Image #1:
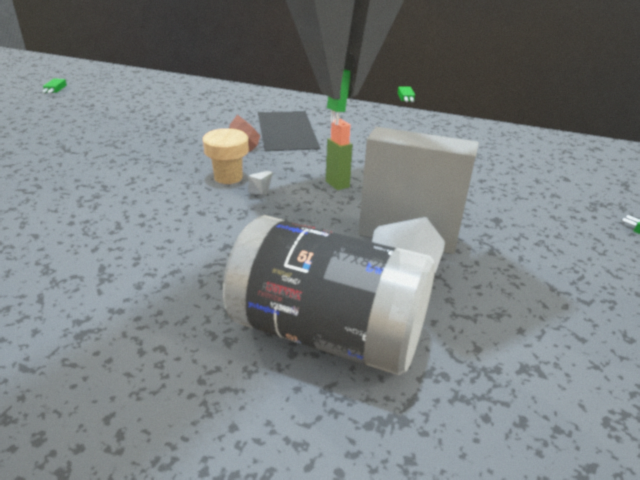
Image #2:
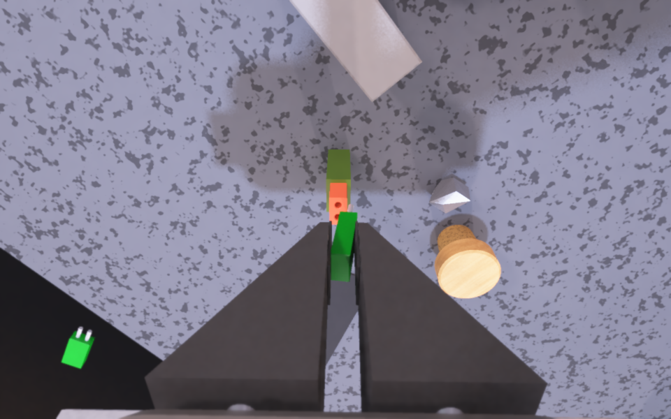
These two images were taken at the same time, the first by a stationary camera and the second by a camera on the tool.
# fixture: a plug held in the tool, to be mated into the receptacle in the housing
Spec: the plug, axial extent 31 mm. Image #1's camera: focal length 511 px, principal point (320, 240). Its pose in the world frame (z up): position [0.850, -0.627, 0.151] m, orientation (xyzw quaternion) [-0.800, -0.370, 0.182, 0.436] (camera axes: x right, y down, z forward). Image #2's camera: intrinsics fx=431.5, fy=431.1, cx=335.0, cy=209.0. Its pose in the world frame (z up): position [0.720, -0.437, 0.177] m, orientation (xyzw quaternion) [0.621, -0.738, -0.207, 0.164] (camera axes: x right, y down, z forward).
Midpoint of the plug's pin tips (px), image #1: (334, 123)
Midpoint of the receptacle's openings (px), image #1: (340, 122)
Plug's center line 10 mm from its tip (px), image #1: (336, 106)
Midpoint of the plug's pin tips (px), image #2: (350, 212)
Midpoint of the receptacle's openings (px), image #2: (338, 211)
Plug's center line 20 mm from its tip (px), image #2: (344, 246)
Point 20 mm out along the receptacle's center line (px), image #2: (337, 242)
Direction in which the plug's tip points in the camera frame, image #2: [0.14, -0.56, 0.81]
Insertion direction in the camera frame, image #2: [0.01, -0.51, 0.86]
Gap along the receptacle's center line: 0 mm
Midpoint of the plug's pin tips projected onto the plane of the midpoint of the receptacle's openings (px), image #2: (350, 211)
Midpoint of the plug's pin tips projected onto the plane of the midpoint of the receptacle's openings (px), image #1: (334, 124)

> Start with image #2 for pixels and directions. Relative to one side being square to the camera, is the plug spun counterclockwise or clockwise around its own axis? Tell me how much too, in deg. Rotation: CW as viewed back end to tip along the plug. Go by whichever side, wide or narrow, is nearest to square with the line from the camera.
8° counterclockwise

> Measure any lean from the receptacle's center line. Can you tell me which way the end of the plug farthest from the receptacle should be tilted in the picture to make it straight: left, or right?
Right

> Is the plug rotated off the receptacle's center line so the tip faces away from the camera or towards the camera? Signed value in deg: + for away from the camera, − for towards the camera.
-4

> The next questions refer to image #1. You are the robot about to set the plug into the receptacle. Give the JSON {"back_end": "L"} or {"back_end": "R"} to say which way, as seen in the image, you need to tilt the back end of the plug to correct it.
{"back_end": "L"}

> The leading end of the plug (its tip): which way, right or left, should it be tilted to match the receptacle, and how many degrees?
Right, 4°
